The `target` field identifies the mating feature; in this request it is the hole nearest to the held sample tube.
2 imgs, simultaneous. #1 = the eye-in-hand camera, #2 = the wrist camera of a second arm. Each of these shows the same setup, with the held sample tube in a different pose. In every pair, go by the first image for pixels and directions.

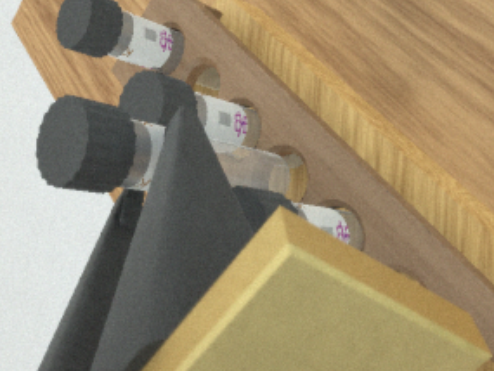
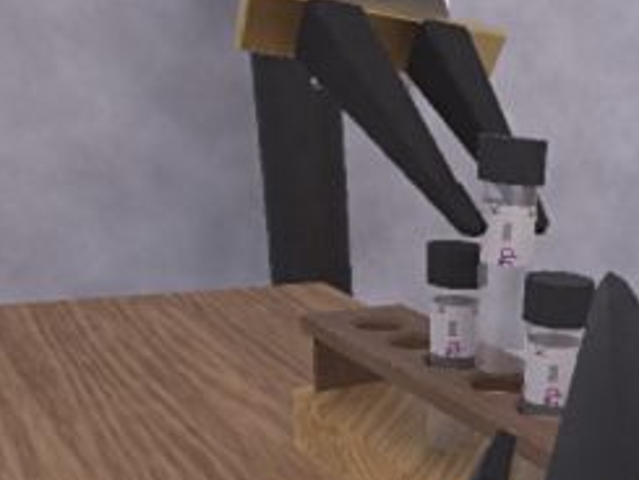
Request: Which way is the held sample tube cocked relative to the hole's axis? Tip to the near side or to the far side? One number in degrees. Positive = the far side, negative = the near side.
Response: 0

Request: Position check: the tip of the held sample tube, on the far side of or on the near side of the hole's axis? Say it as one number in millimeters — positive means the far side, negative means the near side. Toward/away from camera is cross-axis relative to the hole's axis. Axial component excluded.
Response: 0

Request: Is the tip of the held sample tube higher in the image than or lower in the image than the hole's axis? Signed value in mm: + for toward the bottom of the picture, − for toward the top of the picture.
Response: 1
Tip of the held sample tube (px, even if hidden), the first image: [269, 180]
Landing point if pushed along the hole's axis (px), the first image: [278, 182]

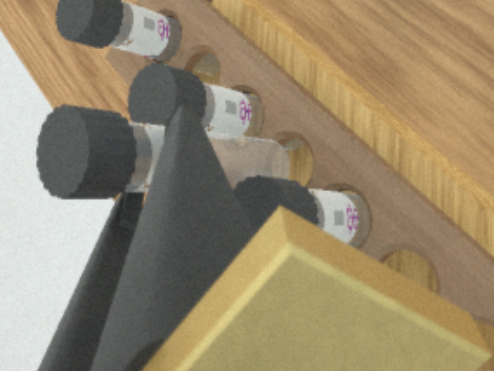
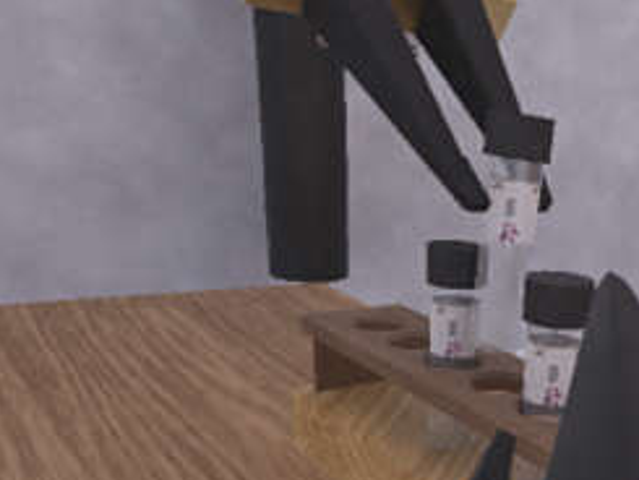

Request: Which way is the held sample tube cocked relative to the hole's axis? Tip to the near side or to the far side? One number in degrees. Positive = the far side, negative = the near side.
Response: -2

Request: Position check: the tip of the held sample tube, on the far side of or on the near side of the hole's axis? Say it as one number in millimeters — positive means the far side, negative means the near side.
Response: -2

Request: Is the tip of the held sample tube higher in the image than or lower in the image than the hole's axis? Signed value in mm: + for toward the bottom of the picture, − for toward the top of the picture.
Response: 1
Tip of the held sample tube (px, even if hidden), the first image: [269, 167]
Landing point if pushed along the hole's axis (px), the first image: [290, 170]

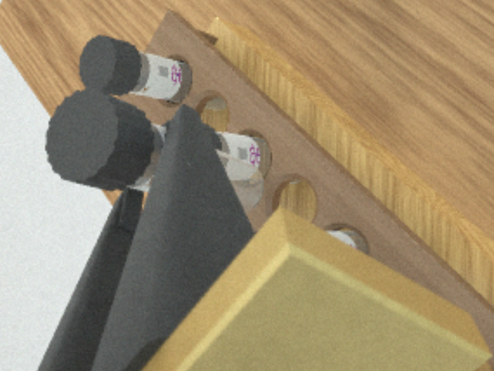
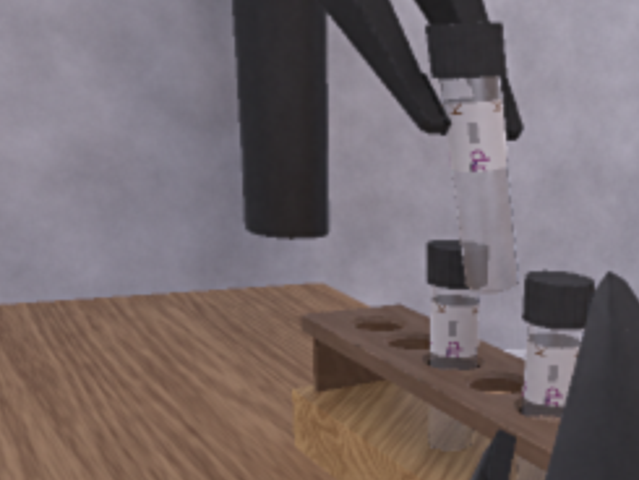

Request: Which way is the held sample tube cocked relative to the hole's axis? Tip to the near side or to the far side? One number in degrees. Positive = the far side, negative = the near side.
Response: 8

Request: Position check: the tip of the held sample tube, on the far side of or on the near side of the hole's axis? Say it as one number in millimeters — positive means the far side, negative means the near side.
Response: -3

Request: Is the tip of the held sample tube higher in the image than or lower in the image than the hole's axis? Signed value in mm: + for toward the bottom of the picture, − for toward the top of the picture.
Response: -5
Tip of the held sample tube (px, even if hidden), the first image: [241, 188]
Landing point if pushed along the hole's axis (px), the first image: [297, 191]

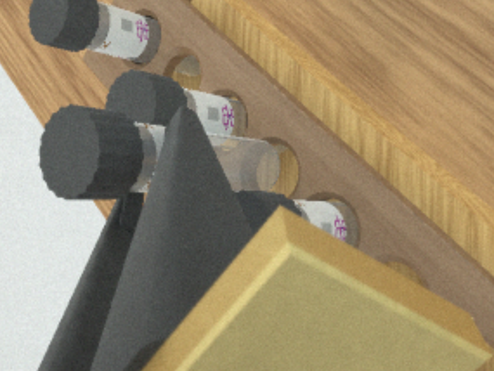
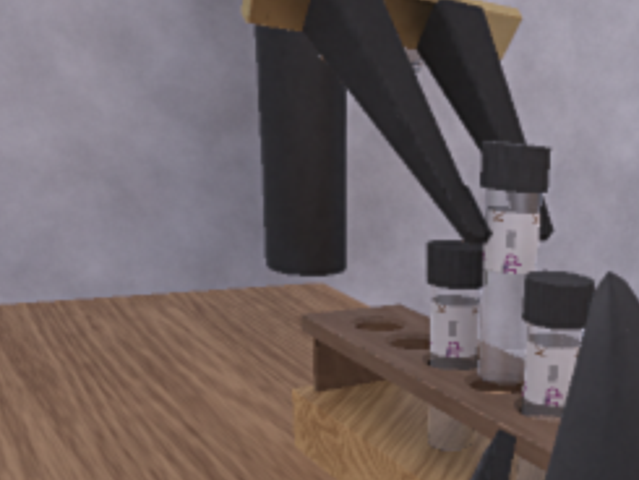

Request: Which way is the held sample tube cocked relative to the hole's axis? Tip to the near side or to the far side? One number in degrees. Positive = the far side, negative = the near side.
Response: 1

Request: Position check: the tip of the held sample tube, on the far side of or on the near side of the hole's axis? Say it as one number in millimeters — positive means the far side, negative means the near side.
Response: 2

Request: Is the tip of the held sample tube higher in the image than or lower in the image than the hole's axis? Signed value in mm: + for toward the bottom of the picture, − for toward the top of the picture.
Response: -1
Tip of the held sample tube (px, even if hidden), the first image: [258, 167]
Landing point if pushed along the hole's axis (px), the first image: [263, 167]

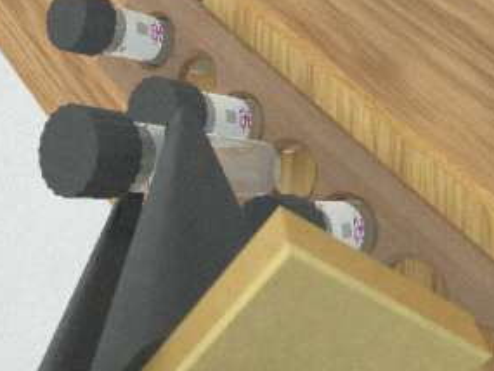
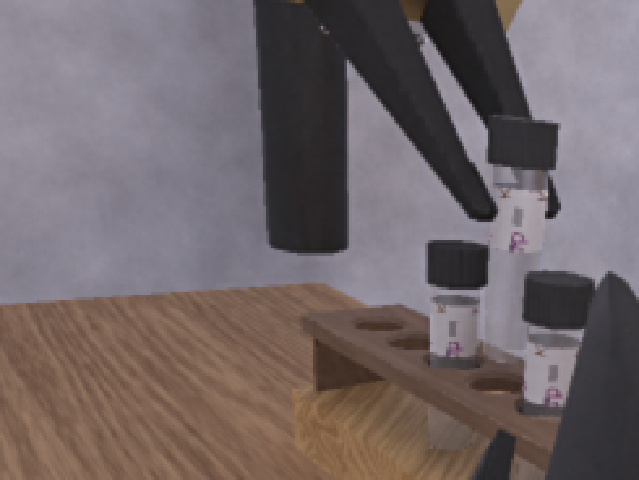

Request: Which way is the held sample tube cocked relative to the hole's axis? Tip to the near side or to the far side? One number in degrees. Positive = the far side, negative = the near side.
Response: 0

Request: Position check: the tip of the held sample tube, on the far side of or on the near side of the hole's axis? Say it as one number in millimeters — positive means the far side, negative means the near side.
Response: 3

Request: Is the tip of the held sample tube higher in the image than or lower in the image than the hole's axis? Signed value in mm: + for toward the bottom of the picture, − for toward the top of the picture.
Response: -1
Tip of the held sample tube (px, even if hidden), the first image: [260, 168]
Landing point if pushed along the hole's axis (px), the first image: [277, 169]
